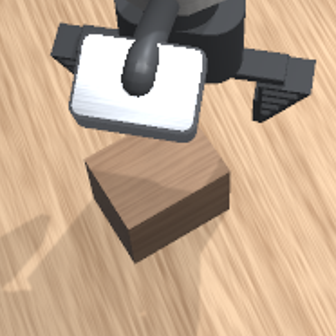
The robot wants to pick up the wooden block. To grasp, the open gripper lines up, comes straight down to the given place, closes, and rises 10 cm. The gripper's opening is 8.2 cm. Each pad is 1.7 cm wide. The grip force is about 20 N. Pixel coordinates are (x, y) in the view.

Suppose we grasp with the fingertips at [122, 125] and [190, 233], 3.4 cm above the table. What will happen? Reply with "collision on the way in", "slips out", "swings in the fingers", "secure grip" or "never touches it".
secure grip
